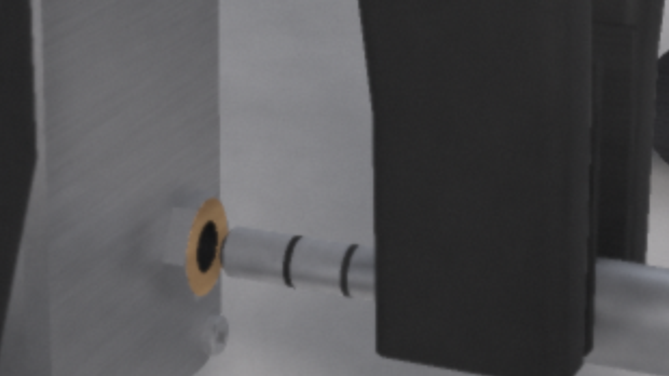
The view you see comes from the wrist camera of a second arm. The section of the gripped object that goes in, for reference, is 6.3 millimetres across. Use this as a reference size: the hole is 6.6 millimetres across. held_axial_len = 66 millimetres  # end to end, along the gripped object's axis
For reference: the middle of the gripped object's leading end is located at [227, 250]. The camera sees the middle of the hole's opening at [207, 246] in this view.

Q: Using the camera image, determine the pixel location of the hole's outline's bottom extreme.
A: [203, 273]
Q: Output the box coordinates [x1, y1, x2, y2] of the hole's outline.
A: [196, 220, 217, 273]
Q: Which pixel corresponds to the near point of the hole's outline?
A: [196, 245]
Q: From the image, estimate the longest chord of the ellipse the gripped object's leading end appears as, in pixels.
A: 36
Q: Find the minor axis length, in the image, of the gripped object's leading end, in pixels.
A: 15
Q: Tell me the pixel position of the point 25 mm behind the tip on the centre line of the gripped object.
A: [415, 281]
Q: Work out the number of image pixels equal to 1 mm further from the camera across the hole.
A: 3.1
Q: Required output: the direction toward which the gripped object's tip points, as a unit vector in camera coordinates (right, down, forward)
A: [-0.91, -0.10, 0.40]
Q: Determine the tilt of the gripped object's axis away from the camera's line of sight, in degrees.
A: 65
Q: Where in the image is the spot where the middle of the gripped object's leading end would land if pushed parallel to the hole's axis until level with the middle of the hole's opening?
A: [207, 247]
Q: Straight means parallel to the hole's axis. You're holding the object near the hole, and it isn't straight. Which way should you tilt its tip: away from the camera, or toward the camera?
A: toward
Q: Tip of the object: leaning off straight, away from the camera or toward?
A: Away
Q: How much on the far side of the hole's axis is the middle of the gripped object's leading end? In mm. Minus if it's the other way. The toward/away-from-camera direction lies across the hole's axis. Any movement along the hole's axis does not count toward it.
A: 0.0
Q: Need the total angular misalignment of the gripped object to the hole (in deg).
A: 3
